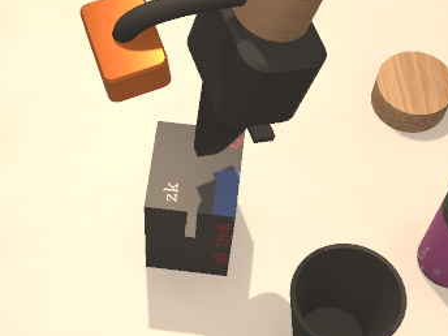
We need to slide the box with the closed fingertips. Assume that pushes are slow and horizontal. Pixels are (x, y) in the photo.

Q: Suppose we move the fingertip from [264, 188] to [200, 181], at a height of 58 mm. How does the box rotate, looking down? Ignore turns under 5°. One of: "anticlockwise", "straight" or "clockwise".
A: anticlockwise
